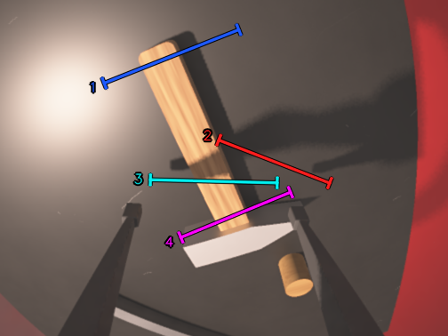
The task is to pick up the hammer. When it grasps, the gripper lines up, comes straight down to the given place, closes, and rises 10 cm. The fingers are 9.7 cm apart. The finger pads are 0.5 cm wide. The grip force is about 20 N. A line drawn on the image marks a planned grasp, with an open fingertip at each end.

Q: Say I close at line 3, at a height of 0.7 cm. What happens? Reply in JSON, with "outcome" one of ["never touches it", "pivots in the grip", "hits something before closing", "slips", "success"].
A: {"outcome": "pivots in the grip"}
